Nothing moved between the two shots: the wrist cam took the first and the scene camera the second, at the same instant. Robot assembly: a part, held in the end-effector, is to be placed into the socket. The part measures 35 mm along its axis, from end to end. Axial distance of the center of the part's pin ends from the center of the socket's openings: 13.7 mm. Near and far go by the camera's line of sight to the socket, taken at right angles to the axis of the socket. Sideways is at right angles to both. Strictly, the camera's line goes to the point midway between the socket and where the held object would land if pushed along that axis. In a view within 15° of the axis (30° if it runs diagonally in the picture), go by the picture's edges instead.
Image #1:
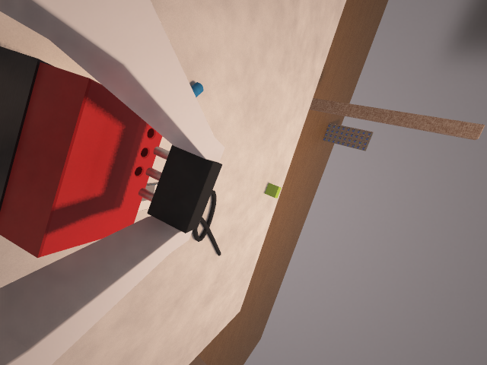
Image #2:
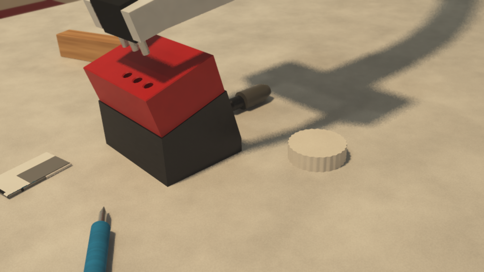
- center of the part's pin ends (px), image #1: (149, 171)
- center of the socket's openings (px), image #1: (145, 152)
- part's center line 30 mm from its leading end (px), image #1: (196, 193)
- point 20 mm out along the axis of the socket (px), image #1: (173, 164)
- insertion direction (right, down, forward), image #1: [-0.91, -0.36, 0.22]
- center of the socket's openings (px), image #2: (137, 79)
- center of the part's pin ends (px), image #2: (136, 49)
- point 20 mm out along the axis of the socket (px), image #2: (125, 51)
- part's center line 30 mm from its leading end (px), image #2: (116, 4)
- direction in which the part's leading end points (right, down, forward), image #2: [0.25, 0.76, 0.60]
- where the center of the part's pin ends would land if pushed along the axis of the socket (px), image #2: (143, 68)
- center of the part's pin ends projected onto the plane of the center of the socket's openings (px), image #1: (128, 162)
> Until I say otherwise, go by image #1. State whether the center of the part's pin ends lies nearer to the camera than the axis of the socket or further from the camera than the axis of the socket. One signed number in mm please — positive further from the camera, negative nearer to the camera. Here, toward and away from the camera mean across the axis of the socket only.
-8.7
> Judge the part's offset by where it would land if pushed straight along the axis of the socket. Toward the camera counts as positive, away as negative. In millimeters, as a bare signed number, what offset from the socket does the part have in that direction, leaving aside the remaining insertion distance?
8.7
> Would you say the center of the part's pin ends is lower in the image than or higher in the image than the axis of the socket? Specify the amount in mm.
lower, 9.0 mm
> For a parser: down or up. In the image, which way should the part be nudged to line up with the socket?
up
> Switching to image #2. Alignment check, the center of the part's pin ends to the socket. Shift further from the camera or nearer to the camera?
nearer
